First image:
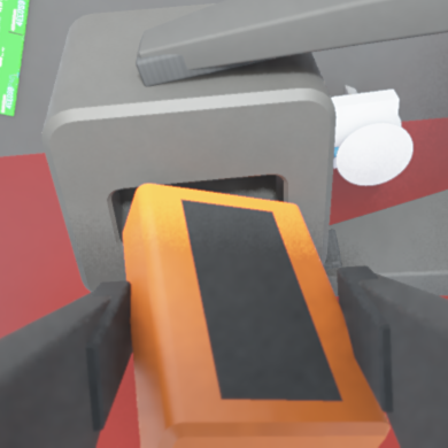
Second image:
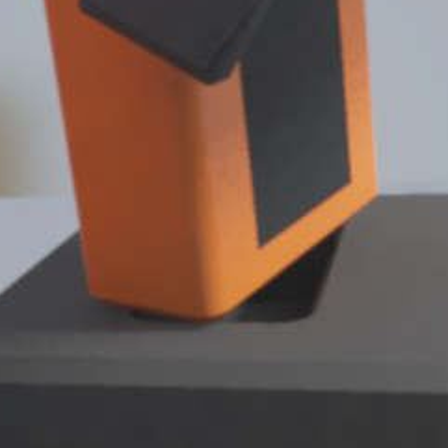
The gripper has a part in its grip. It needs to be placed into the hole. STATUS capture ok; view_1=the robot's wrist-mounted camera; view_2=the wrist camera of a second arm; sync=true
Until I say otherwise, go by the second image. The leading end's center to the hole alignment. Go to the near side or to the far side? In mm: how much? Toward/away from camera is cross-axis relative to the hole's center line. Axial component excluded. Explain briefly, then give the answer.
The second image: leading end at (247, 248), hole at (251, 258)
The first image: leading end at (211, 218), hole at (200, 213)
Let g be the gap along the axis, d the offset away from the second image's camera, and s the offset to the right in the second image
s ≈ -0.4 mm
In the second image it looks 1.1 mm out along the axis: 0.95 g + 0.3 d = 1.1
In the first image it looks 2.4 mm across the axis (right is positive): -0.98 d - 0.21 s = 2.4
Solving: g = 1.9 mm, d = -2.4 mm
So: 2.4 mm to the far side

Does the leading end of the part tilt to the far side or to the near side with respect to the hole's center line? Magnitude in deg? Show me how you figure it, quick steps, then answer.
If it were straight, the part would be seen about 73° from end-on
It's seen about 68° from end-on
Its rear end leans 73 - 68 = 5° to the near side, so its leading end points to the far side
So: 5° to the far side

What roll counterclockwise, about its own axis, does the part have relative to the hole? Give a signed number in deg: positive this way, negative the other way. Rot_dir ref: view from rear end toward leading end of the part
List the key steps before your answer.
Across its leading end, its midline runs from (197, 240) to (300, 255)
Matched to the hole, that would run from (187, 249) to (308, 246)
So it's rolled about 22° clockwise
So: -22

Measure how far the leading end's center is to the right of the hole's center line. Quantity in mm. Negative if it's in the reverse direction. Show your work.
Leading end at (247, 248), hole at (251, 258)
Gap along the axis ≈ 1.9 mm
Pushed straight in, it lands at (248, 264)
Its miss has a component of 3.8 px left
Scale that way ≈ 8.77 px/mm
Offset = 3.8 / 8.77 = 0.4 mm
So: -0.4

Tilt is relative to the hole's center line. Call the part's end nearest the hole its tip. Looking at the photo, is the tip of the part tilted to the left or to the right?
To the right.

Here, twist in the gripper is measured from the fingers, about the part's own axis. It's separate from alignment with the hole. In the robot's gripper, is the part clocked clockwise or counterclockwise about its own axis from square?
Clockwise
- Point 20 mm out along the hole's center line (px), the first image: (206, 280)
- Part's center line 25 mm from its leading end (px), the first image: (233, 305)
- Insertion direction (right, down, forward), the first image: [-0.10, -0.61, 0.79]
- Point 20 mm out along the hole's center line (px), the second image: (240, 85)
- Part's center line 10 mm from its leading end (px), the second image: (238, 163)
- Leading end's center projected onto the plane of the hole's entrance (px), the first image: (211, 212)

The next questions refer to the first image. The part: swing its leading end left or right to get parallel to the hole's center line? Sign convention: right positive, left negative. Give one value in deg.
6

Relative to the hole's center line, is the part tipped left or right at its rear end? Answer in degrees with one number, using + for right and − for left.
6
